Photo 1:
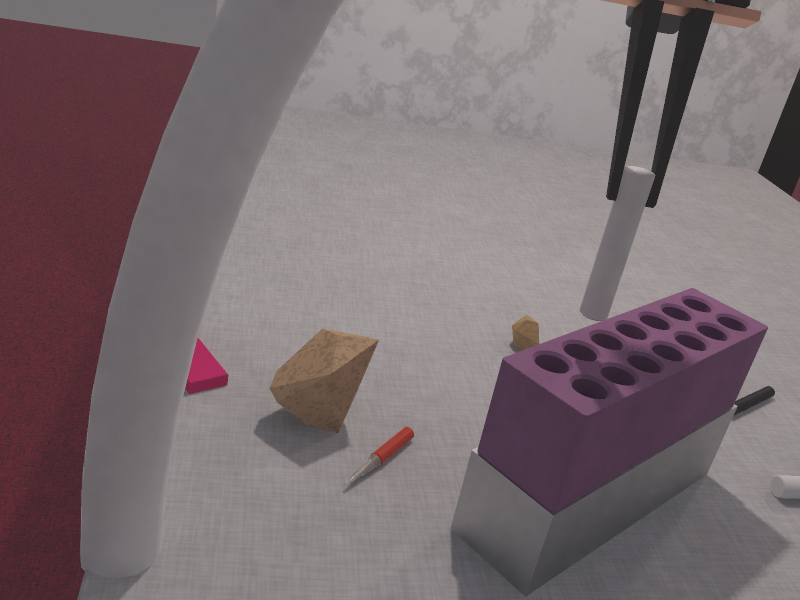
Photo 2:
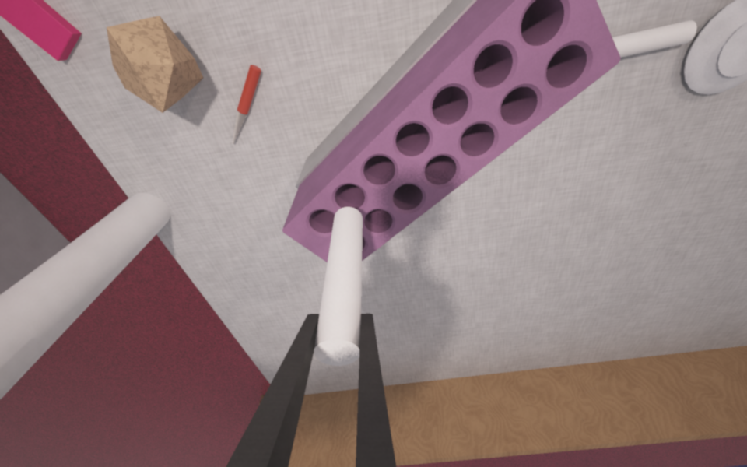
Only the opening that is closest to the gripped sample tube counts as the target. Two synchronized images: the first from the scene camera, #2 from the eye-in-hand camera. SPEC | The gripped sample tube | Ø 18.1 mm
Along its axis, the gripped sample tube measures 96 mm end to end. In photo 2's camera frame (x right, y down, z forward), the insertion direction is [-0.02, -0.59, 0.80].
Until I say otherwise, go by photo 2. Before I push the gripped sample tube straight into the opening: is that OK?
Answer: Yes. It's lined up and straight, so push it straight in.

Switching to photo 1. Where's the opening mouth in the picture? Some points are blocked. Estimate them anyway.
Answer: (581, 350)

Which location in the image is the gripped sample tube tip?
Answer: (593, 314)

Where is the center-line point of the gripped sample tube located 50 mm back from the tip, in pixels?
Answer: (616, 243)

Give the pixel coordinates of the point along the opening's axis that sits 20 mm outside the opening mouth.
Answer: (589, 323)

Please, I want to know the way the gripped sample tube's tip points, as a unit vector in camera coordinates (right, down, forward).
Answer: [-0.17, 0.87, 0.46]

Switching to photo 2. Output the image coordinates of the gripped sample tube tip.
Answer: (348, 218)

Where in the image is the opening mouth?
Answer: (349, 199)

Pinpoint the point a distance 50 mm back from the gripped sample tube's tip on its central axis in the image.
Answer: (344, 271)

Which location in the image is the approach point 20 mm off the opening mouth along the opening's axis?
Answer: (348, 214)

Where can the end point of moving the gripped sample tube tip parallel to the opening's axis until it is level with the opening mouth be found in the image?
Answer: (350, 197)

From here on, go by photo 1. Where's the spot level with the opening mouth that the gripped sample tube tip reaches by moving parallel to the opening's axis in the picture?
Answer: (581, 349)
